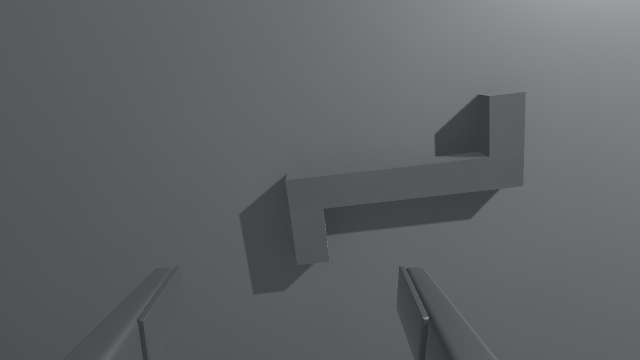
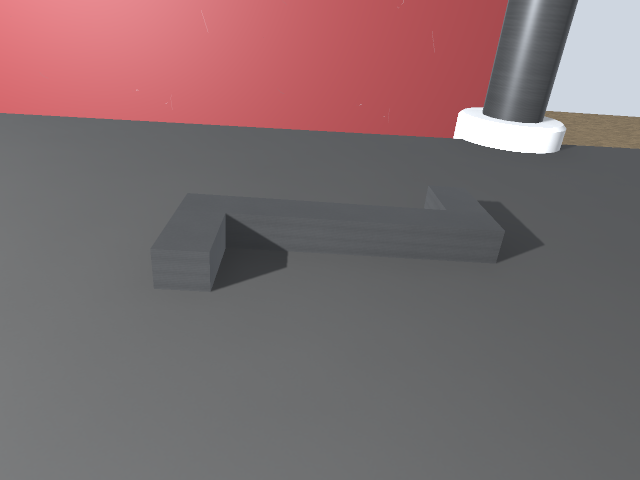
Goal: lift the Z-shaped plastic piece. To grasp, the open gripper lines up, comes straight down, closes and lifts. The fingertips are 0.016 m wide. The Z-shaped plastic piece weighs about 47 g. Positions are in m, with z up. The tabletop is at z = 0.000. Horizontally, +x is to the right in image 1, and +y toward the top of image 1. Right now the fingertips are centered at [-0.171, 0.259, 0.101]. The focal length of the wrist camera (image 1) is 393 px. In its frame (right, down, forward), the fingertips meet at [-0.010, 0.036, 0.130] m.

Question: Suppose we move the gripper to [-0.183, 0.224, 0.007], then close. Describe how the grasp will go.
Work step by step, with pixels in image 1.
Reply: Open fingertips: [218, 256] and [339, 255]
Their height above the table: 0.007 m
Way in: clear.
The fingers overlap it by 0.007 m from their tips.
Width at the pads: 0.017 m
Once gripped, the pads press on it head-on.
Weight: about 47 g
Center of mass: [402, 179], 0.067 m horizontally from the middle of where it's gripped
The pads can hold that.
Answer: It's held firmly, and lifts cleanly.

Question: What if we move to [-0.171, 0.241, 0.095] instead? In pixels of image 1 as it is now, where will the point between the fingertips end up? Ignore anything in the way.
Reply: [292, 323]

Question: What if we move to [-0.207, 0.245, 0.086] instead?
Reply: [196, 299]

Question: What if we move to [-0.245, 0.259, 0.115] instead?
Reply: [37, 314]

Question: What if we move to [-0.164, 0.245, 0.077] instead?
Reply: [311, 286]

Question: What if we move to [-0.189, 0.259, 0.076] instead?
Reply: [246, 254]

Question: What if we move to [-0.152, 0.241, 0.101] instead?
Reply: [345, 334]

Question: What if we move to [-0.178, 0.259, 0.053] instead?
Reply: [280, 230]

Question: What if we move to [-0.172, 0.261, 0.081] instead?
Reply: [289, 255]
